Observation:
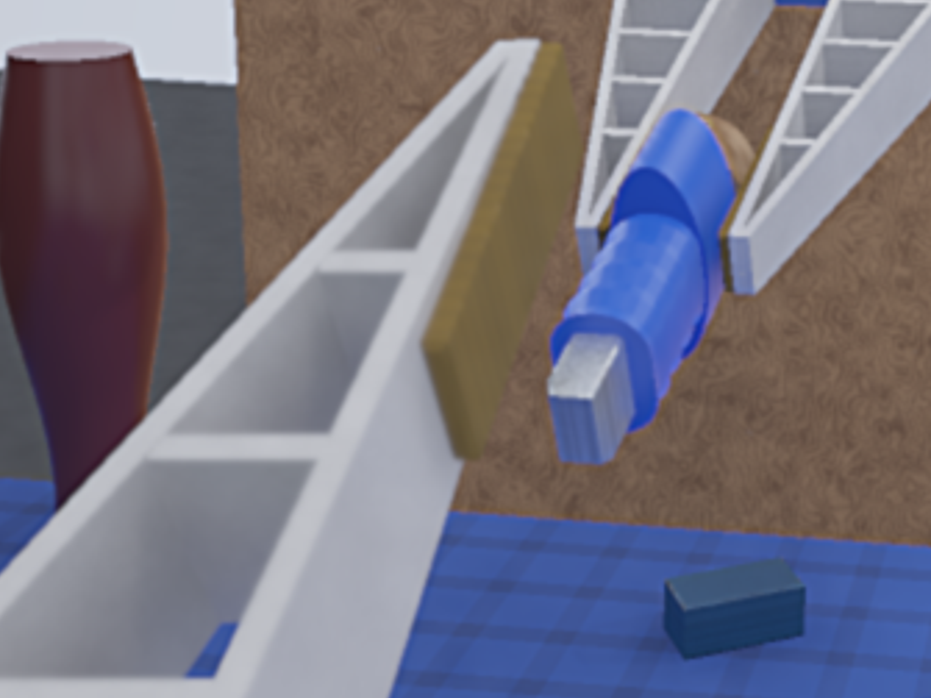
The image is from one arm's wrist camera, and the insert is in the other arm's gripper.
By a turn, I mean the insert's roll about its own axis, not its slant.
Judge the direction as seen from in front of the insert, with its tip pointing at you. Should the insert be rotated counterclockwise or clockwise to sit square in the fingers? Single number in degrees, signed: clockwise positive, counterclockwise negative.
0
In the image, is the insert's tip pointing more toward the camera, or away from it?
toward
